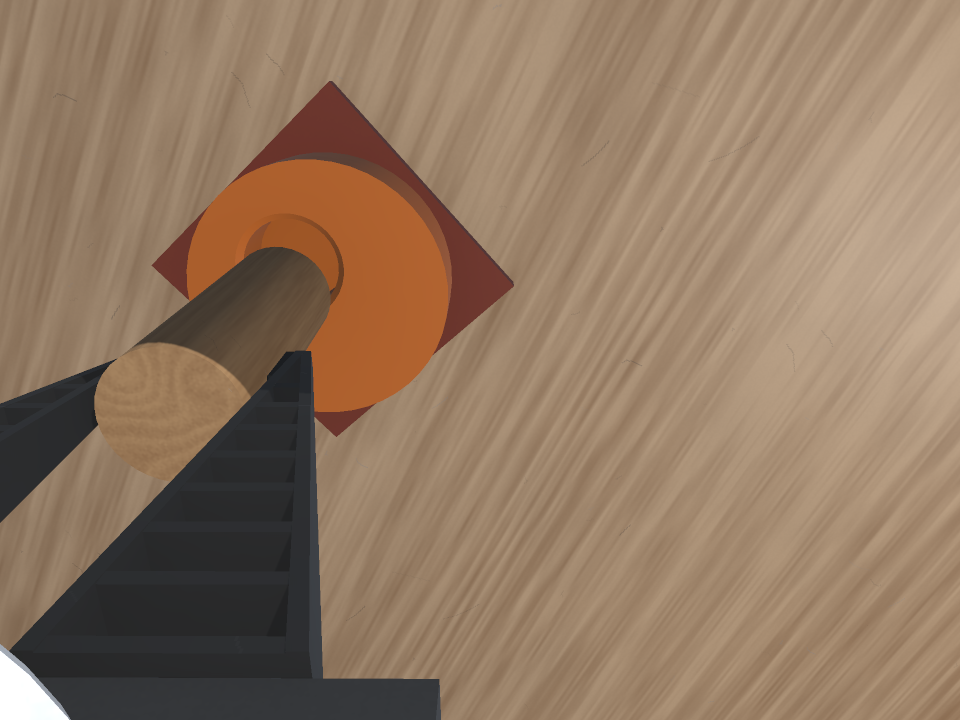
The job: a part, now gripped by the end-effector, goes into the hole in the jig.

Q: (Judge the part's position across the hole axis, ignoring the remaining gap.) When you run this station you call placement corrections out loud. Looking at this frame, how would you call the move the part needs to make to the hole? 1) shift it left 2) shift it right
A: 1
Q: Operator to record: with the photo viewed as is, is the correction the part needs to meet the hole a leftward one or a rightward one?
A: Leftward
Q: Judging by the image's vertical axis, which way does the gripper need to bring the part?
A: Up
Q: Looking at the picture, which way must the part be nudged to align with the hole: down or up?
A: Up
